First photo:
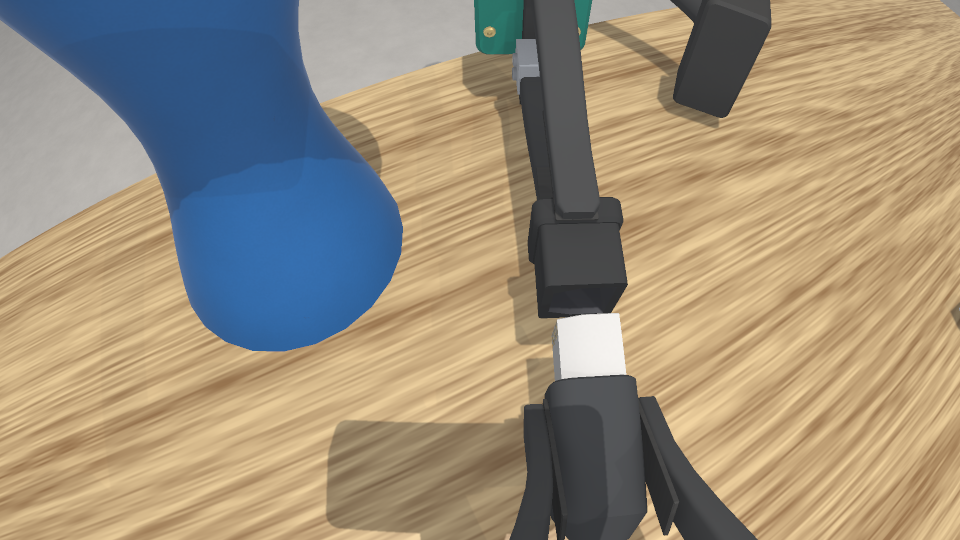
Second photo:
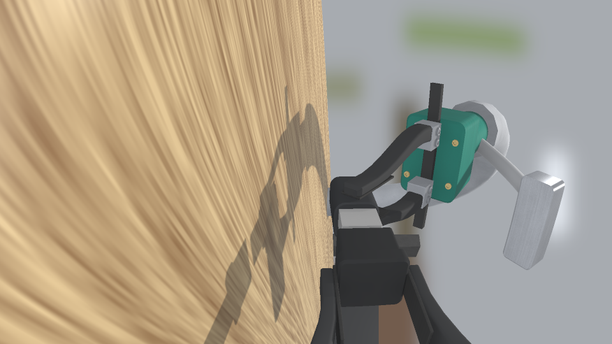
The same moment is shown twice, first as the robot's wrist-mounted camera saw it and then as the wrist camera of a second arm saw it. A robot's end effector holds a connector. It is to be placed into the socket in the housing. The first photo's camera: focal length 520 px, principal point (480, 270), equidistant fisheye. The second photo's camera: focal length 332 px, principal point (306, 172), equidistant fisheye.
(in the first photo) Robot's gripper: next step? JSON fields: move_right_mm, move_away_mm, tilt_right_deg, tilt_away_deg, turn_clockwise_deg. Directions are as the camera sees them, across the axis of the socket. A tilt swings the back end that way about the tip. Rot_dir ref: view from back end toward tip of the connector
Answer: {"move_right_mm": 0.0, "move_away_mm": 0.0, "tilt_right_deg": 0, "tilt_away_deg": 0, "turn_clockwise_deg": 0}
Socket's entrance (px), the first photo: (580, 302)
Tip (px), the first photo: (583, 325)
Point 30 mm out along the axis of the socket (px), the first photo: (591, 418)
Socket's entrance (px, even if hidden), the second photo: (363, 248)
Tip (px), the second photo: (361, 239)
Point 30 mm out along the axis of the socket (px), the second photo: (354, 213)
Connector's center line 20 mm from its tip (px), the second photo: (355, 217)
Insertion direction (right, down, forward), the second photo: [0.00, 0.38, -0.93]
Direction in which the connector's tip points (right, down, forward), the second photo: [0.00, 0.38, -0.93]
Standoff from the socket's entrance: 6 mm
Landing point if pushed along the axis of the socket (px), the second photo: (363, 248)
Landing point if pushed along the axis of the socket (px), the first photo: (580, 302)
